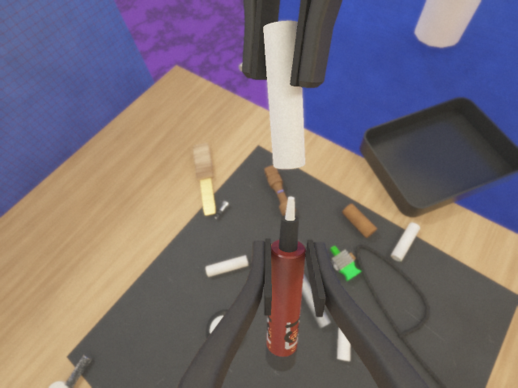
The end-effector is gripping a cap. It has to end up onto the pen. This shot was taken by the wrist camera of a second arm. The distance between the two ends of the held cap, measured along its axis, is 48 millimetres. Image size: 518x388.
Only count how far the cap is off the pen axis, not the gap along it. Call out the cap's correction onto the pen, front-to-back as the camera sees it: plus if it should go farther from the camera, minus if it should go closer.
+6 mm
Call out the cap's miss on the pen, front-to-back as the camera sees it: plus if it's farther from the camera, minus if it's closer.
-6 mm
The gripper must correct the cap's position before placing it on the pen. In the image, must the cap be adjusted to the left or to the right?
To the right
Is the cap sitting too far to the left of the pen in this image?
Yes
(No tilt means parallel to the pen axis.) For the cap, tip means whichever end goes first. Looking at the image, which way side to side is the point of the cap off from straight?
Right
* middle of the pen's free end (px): [291, 198]
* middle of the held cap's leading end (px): [289, 165]
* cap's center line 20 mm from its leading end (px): [286, 112]
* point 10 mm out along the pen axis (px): [292, 175]
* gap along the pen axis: 16 mm
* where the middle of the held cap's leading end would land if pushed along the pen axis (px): [287, 203]
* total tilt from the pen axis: 7.7 degrees
